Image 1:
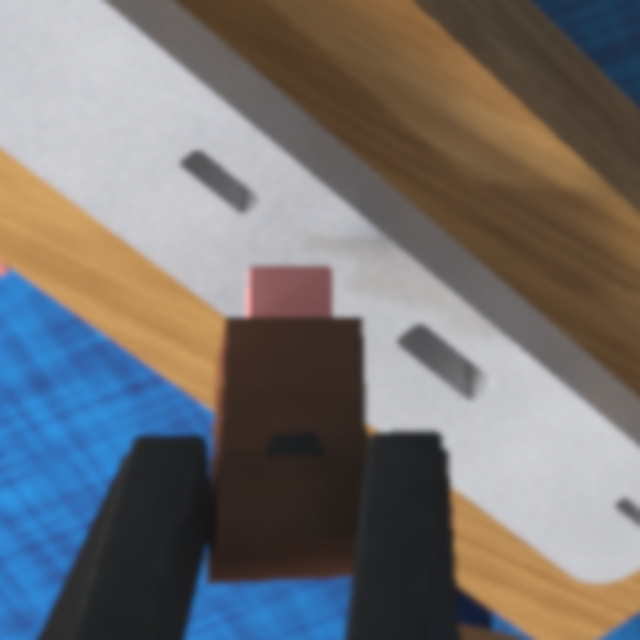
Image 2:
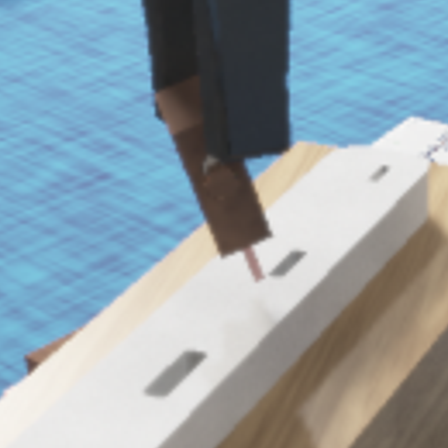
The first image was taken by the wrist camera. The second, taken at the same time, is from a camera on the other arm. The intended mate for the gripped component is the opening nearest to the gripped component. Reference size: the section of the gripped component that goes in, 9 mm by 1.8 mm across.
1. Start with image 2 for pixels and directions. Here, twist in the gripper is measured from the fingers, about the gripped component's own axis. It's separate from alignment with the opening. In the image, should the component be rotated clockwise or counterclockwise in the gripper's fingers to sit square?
counterclockwise
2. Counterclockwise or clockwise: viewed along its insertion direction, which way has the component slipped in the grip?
It has slipped clockwise in the grip.
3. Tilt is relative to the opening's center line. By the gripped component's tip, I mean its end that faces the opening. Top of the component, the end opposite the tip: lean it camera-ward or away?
Away
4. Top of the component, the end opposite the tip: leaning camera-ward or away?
Camera-ward
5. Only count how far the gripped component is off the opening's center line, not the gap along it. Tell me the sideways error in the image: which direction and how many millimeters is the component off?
Left, 5.5 mm
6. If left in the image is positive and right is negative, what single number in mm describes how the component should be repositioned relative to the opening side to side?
-5.5 mm
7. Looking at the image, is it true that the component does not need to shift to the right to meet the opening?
No
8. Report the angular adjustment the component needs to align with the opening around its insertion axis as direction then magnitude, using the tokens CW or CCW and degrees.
CW 39.1
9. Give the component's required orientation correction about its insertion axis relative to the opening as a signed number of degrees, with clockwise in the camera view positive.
39.1°
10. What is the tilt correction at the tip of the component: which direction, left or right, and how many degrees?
Left, 15.2°
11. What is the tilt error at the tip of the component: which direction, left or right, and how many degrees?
Right, 15.2°
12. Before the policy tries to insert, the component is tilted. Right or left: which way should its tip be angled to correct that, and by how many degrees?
Left, 15.2 degrees
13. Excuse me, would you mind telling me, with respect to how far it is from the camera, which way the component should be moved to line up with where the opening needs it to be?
Farther from the camera
